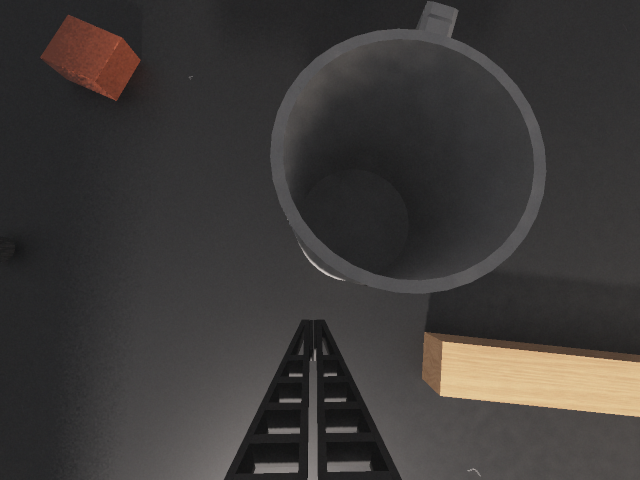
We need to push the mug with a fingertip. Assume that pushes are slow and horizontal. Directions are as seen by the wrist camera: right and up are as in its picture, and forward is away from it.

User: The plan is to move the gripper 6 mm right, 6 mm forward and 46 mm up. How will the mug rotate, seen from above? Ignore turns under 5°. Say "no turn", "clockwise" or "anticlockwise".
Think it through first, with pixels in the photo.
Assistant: The push goes from (313, 325) to (325, 220).
In the photo, it goes mostly up.
The center of mass is at (370, 194). Projected to the push's height, it's at (375, 187).
The push's line passes left of the center of mass.
Pushing up, left of the center of mass, turns it clockwise.
Answer: clockwise

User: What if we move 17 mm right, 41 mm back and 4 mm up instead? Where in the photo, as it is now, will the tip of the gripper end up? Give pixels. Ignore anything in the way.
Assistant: (367, 360)

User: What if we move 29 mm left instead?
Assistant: (247, 325)

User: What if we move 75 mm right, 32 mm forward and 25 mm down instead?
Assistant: (450, 352)

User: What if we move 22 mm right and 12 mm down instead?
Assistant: (363, 353)

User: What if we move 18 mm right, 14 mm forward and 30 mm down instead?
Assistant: (350, 378)

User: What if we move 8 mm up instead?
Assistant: (313, 308)

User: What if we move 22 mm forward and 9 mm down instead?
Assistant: (314, 330)

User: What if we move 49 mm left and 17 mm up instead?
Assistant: (200, 286)
